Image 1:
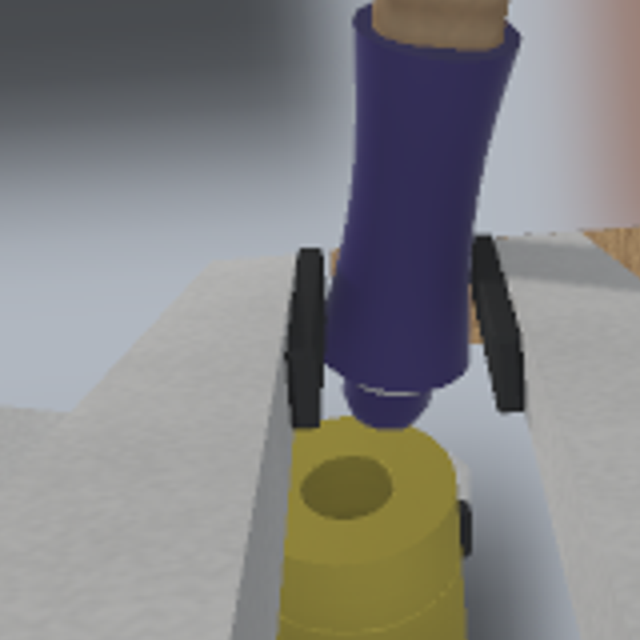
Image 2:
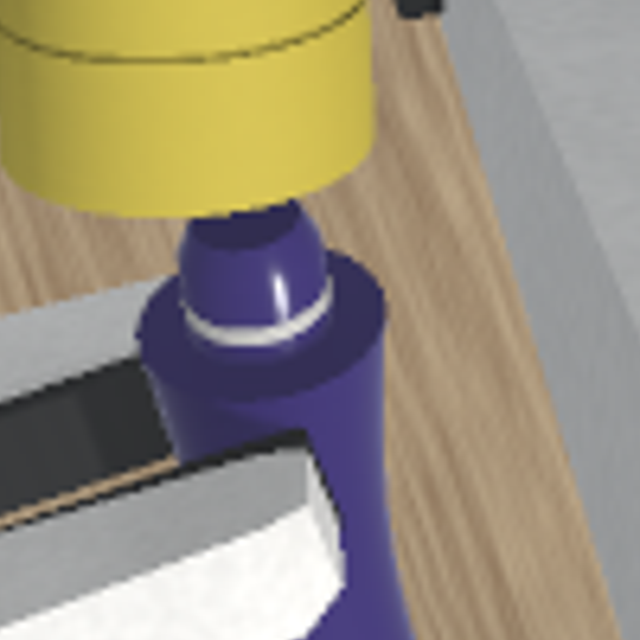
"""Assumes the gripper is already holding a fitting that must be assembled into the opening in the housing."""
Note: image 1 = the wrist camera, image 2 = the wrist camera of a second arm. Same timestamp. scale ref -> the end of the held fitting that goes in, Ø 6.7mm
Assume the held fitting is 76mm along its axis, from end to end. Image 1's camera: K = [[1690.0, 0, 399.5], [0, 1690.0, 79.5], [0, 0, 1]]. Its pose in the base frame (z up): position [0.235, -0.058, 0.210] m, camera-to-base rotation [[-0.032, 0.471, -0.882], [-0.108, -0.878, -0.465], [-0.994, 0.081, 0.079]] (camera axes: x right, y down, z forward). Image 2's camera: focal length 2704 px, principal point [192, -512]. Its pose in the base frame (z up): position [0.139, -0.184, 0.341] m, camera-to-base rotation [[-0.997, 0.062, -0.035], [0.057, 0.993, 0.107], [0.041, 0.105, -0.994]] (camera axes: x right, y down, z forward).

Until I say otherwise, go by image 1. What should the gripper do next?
Tilt the fitting's rear end 11.0° left and 4.3° towards the camera, pivoting on its tip. Move the fitting 3.2 mm left and 2.1 mm towards the camera. Then push it straight in.
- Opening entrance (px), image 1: [348, 486]
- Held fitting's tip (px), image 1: [384, 410]
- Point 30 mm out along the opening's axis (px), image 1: [312, 143]
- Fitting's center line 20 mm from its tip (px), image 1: [417, 173]
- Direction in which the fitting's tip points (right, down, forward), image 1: [-0.12, 0.91, 0.39]
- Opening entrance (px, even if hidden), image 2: [186, 138]
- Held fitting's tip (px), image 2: [244, 216]
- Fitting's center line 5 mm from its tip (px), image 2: [259, 309]
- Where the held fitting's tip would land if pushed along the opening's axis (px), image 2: [238, 109]
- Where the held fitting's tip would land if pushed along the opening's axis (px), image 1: [388, 463]

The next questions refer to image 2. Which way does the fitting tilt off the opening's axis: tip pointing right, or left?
Left

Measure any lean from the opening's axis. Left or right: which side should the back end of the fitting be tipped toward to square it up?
Left
